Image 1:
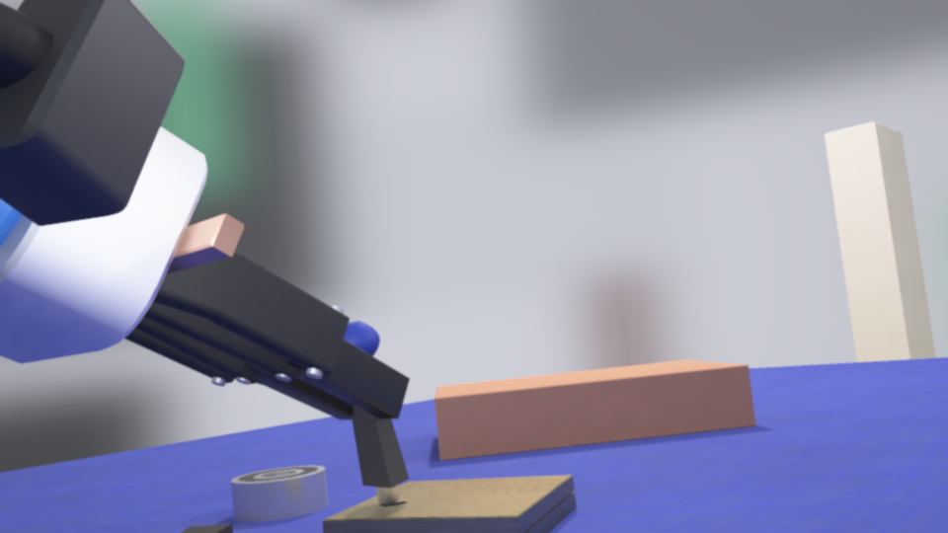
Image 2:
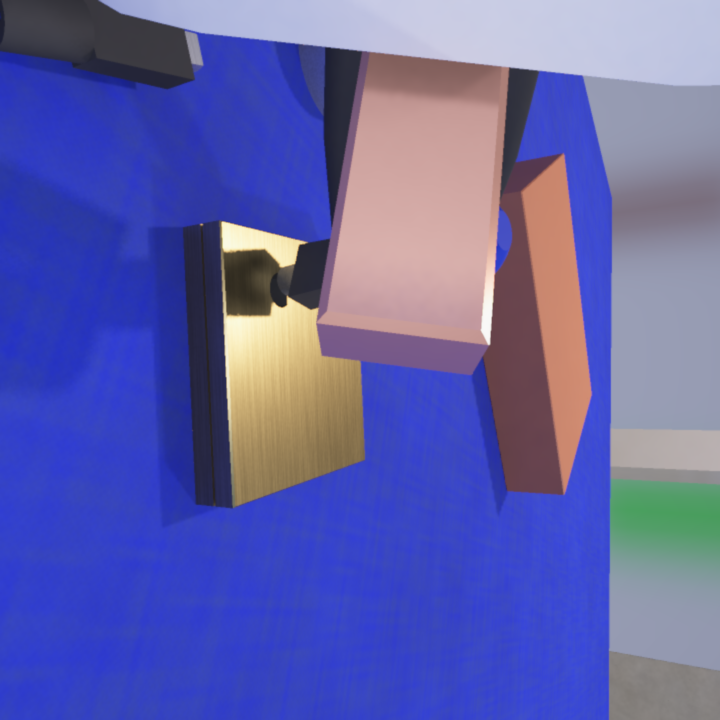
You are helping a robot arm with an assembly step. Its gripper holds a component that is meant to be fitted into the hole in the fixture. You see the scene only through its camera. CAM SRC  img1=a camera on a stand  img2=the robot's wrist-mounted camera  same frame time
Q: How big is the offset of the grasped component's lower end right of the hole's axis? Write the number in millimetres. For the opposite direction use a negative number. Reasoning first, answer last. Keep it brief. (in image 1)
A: Leading end at (390, 499), hole at (393, 503)
Gap along the axis ≈ 0.9 mm
Pushed straight in, it lands at (390, 502)
Its miss has a component of 3.2 px left
Scale that way ≈ 2.97 px/mm
Offset = 3.2 / 2.97 = 1.1 mm
Answer: -1.1
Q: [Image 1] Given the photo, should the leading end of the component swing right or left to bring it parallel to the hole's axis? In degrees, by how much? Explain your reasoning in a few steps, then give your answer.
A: Leading end at (390, 499)
50 mm back along its center line: (356, 358)
If it were straight, that would be at (376, 353)
The difference has a component of 19.6 px left
At about 2.95 px/mm, that's 19.6 / 2.95 = 6.6 mm
Its back end leans asin(6.6 / 50) = 8° that way, so its leading end points right
Answer: left, 8°
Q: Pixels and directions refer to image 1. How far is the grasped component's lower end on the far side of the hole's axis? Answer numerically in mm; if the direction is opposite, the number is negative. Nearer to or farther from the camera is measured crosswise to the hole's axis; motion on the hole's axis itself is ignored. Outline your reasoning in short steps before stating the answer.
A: Image 1: leading end at (390, 499), hole at (393, 503)
Image 2: leading end at (287, 281), hole at (280, 290)
Let g be the gap along the axis, d the offset away from image 1's camera, and s the offset to the right in image 1
s ≈ -1.1 mm
In image 1 it looks 1.4 mm out along the axis: 0.98 g + 0.18 d = 1.4
In image 2 it looks 2.2 mm out along the axis: 0.81 g + 0.55 d + 0.2 s = 2.2
Solving: g = 0.9 mm, d = 3.1 mm
Answer: 3.1
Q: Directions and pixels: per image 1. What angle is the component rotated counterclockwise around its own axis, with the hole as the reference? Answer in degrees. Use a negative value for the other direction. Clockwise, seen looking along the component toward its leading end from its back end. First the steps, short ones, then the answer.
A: Across its leading end, its midline runs from (383, 503) to (396, 496)
Matched to the hole, that would run from (386, 503) to (393, 496)
So it's rolled about 22° clockwise
Answer: -22
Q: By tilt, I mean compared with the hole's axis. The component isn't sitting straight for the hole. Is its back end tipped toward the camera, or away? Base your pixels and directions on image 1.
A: Toward
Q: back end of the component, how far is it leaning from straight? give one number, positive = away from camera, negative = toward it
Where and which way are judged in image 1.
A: -8°
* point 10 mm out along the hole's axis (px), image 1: (390, 473)
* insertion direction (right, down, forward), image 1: [0.10, 0.99, -0.09]
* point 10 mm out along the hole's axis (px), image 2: (312, 286)
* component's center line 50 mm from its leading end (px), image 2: (451, 242)
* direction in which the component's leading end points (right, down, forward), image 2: [-0.77, 0.09, 0.63]
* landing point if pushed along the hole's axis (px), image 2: (285, 281)
